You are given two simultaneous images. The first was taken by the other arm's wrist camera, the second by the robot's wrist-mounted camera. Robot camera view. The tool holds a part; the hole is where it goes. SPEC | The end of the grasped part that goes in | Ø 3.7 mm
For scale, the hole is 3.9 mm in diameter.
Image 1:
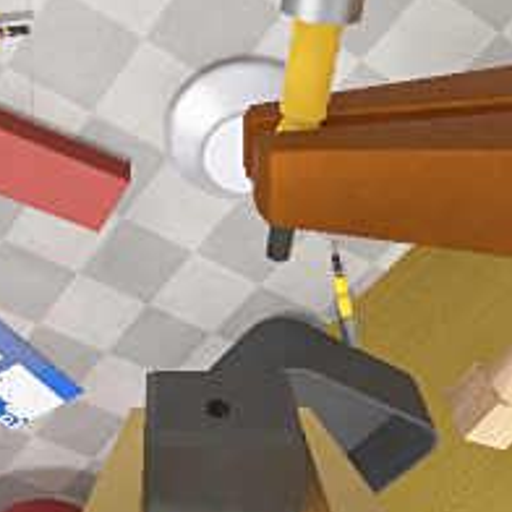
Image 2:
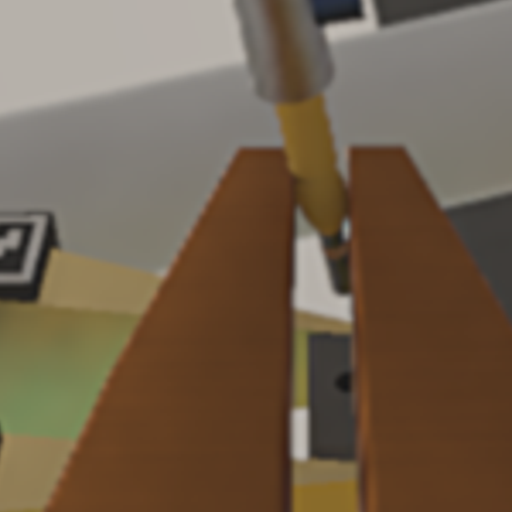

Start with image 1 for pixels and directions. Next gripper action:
Swing the part's tail end 5° left and 6° away from the camera, pivoting on its tip. Move the part 7.7 mm left and 1.8 mm toward the camera. Then guide it straight in.
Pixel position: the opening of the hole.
(218, 408)
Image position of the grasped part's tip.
(277, 254)
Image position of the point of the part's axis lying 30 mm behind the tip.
(311, 61)
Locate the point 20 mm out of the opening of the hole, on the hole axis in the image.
(222, 298)
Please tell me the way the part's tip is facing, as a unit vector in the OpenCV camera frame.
[-0.08, 0.90, 0.43]
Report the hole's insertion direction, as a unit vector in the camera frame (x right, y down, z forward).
[-0.01, 0.95, 0.33]
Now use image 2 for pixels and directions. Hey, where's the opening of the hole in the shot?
(347, 382)
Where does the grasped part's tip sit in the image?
(344, 286)
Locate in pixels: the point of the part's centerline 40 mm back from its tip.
(287, 52)
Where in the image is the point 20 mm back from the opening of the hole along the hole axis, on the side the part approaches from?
(340, 282)
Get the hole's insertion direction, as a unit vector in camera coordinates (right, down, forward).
[0.05, 0.86, 0.50]
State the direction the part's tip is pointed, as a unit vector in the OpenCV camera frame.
[0.17, 0.81, 0.56]
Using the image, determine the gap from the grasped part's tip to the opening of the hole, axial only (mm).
26.9 mm
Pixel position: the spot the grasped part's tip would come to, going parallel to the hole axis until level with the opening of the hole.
(354, 425)
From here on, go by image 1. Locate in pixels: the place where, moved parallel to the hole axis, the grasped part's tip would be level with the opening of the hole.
(268, 405)
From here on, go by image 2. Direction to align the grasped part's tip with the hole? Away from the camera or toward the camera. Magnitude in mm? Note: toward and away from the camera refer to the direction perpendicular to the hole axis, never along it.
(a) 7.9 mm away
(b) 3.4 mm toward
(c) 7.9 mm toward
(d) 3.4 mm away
a
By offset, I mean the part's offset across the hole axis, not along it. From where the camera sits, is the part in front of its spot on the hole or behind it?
in front
